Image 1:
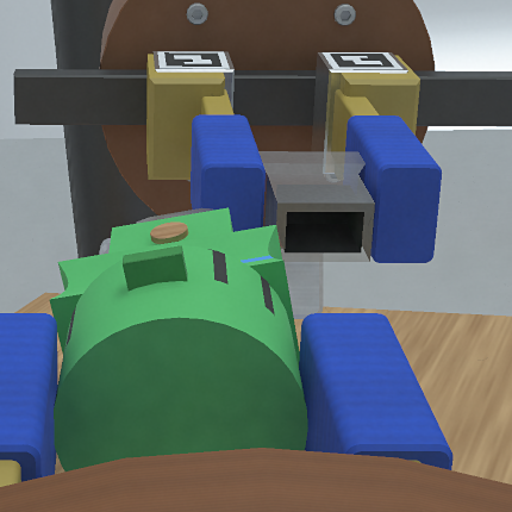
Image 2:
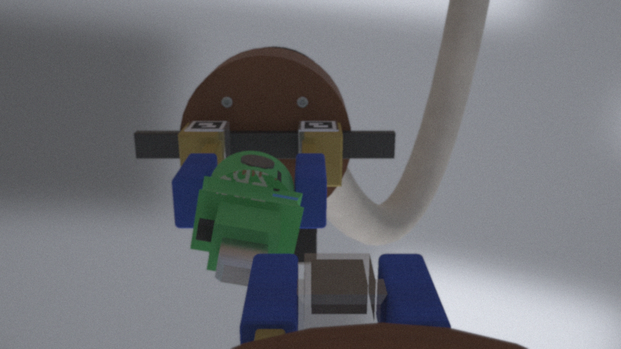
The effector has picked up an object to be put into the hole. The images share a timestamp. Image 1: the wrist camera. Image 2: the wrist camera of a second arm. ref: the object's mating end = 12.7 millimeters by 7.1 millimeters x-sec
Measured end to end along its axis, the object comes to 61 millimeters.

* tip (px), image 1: x=178, y=226
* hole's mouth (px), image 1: x=324, y=232
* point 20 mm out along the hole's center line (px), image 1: x=346, y=283
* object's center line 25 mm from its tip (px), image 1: x=178, y=293
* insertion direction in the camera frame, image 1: [-0.02, -0.33, 0.94]
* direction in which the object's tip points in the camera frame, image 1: [0.03, -0.34, 0.94]
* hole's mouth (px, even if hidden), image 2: x=336, y=272
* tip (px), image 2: x=240, y=276
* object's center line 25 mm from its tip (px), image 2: x=245, y=234
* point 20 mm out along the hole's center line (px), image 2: x=333, y=238
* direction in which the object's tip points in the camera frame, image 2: [0.04, 0.33, -0.94]
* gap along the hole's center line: 0 mm
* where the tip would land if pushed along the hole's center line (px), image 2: x=239, y=277
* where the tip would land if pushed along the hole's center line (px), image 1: x=178, y=225
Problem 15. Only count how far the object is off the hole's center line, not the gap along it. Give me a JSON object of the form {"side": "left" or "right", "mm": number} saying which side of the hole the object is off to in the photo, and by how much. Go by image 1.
{"side": "left", "mm": 23}
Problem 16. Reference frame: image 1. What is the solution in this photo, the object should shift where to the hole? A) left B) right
B
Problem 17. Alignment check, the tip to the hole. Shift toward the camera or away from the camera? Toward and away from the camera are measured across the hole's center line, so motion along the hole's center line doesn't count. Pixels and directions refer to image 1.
away
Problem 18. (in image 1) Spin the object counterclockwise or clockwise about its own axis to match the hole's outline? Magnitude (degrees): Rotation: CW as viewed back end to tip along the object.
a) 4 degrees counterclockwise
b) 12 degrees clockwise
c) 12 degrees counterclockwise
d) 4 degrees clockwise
b
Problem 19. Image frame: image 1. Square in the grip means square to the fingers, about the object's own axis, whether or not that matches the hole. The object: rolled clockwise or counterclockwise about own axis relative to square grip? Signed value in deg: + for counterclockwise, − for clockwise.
12
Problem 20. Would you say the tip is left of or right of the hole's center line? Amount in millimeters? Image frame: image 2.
24 mm left
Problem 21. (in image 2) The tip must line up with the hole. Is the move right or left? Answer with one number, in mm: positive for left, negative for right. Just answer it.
-24
